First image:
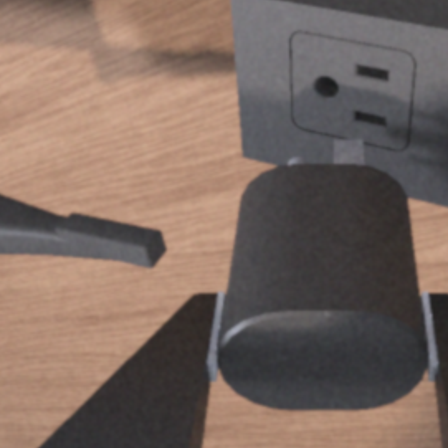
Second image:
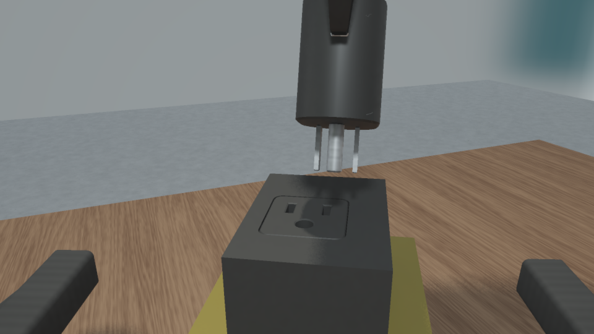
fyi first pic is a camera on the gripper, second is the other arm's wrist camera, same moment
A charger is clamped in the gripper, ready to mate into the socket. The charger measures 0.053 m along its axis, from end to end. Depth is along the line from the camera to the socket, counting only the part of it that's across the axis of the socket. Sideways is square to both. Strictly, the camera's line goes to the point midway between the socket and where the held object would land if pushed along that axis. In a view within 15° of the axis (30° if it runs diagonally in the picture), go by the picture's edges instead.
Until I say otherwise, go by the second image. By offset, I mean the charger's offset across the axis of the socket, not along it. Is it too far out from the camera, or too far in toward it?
Too far in toward the camera, 1 mm.

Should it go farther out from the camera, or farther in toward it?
Farther out from the camera, 1 mm.

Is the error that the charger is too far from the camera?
No

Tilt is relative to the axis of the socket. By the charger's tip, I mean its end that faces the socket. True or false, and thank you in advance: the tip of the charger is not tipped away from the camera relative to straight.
True

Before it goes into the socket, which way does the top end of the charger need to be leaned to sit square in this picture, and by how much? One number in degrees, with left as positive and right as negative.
3°

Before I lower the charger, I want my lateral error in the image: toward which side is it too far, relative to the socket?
The right.

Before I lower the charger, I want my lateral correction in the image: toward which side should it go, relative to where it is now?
The left.
